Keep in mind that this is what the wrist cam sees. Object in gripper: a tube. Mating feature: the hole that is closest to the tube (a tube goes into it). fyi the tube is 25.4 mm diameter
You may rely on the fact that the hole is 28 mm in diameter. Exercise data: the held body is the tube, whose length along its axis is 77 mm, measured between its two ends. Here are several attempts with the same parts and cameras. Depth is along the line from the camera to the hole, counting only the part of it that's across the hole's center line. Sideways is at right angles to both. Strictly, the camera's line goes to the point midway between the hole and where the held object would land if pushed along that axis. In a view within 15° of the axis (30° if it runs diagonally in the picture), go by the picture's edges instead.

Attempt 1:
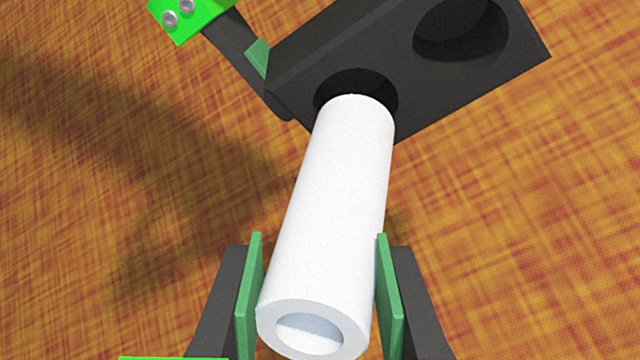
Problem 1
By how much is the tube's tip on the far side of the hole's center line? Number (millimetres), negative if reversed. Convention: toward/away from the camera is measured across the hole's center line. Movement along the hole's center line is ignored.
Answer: 5.1

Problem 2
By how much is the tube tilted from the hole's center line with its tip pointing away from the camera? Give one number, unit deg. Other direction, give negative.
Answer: 3

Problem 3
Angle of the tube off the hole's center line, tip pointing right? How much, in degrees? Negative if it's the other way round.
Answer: 10

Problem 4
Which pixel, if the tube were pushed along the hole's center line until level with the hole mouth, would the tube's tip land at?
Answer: (353, 117)

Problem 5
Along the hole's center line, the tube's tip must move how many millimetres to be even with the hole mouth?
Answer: 5.6 mm

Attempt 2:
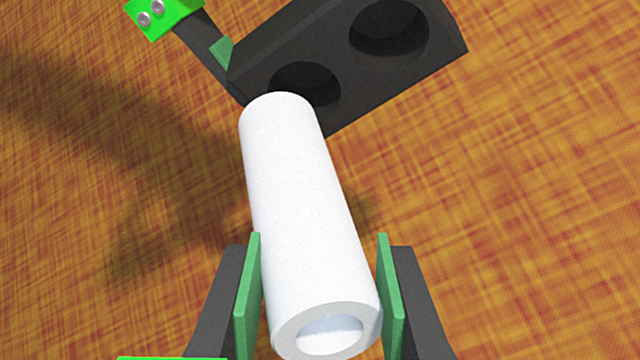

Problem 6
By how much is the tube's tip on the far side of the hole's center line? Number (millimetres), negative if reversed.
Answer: -7.6

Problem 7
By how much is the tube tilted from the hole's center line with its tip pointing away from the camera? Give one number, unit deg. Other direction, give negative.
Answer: 2

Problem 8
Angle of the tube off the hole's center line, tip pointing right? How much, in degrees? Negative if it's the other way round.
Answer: -12

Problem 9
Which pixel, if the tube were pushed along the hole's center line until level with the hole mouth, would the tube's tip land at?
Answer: (282, 74)

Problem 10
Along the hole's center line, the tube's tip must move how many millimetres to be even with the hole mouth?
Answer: 30.8 mm

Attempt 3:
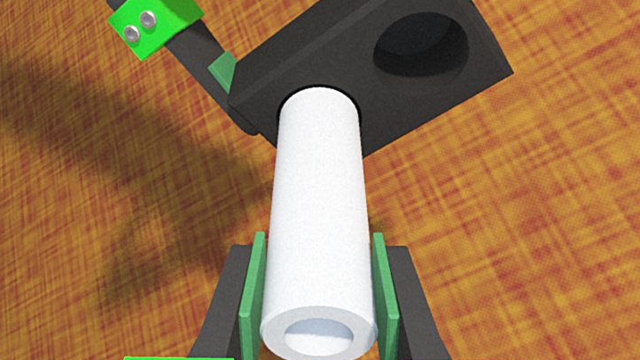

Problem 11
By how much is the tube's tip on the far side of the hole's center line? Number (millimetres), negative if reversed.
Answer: 0.0

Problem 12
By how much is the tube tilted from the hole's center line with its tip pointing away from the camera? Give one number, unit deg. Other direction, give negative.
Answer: 0

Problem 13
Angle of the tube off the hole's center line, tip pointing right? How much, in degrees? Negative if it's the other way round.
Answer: 0

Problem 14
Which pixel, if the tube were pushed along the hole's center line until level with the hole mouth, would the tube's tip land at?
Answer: (318, 120)

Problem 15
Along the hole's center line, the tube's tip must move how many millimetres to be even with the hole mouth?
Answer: 0.2 mm

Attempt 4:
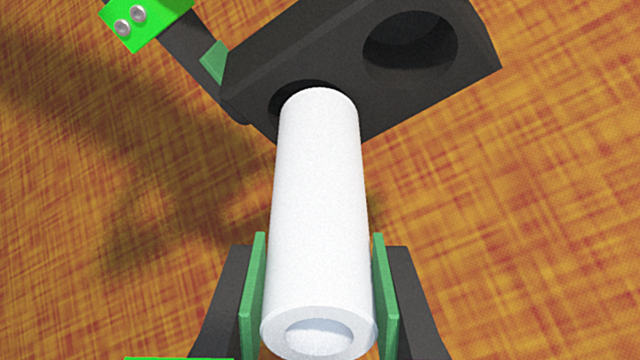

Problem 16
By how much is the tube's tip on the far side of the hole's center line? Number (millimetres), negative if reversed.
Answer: 0.1

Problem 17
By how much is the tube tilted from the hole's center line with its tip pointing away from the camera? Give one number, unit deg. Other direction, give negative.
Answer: 5

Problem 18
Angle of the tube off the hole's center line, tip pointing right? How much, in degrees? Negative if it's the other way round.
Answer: 0

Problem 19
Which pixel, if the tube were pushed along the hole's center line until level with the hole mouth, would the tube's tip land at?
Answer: (318, 113)

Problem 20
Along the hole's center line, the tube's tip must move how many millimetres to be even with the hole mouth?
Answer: 3.6 mm

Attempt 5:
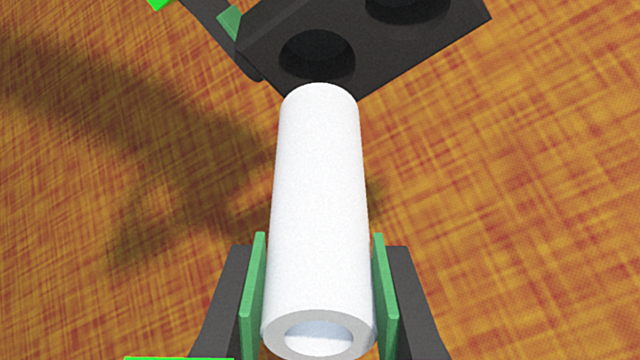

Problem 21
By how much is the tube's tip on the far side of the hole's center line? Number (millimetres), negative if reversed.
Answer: 1.8

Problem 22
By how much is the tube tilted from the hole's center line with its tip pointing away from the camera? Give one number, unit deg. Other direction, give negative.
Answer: -1

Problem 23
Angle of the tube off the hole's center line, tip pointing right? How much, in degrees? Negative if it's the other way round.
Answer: 0

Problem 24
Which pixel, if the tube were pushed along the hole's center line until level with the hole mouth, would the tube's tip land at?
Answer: (319, 68)

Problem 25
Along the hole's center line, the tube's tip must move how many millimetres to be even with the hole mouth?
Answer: 28.0 mm

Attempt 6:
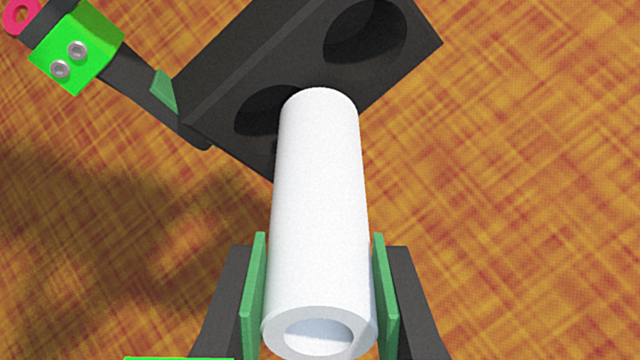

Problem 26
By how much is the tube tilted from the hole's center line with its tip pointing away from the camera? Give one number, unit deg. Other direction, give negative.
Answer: 8

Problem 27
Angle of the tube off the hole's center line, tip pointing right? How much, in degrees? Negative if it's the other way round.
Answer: 18

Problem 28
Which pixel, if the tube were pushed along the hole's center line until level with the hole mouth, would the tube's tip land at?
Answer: (314, 113)

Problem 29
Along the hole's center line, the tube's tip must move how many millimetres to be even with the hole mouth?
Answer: 4.3 mm

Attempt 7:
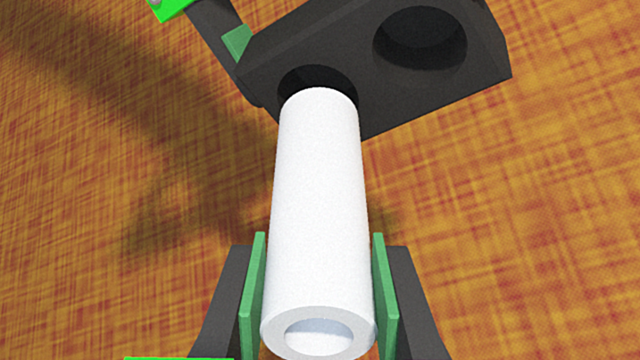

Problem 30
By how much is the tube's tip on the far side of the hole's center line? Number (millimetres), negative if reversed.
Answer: 0.8

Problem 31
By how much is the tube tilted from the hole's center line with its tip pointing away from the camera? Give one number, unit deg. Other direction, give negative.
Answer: 3

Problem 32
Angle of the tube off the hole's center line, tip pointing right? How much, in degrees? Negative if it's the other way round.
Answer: -9

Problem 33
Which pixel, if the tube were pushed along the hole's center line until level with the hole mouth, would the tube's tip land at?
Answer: (323, 103)

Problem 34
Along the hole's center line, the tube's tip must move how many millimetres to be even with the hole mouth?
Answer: 9.4 mm

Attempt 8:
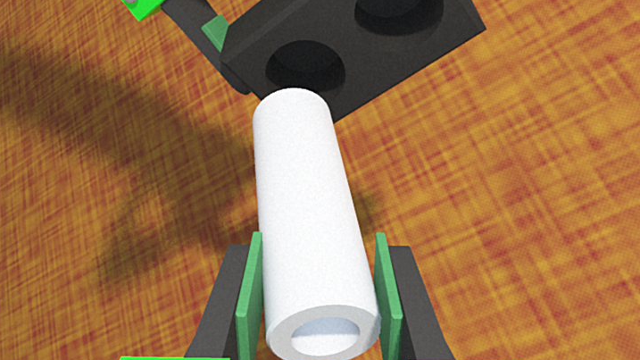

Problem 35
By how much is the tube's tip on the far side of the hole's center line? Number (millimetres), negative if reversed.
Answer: 5.1

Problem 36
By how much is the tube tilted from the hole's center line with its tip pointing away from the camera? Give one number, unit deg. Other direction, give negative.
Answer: 0

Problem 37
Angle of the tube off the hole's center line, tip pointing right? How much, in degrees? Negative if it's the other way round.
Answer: -8

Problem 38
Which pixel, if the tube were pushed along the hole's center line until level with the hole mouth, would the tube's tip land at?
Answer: (294, 88)

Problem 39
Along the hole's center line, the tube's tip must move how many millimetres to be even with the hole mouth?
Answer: 19.5 mm
